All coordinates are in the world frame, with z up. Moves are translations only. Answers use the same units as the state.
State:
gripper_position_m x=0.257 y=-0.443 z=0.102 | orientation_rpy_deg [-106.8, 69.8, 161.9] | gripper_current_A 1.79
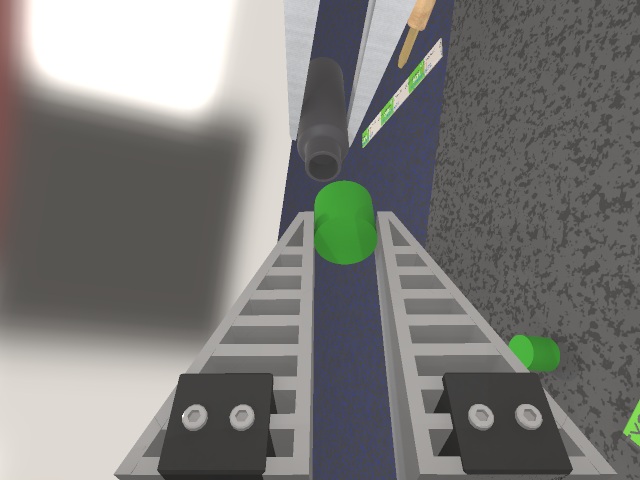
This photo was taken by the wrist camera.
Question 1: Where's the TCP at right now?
x=0.257 y=-0.443 z=0.102
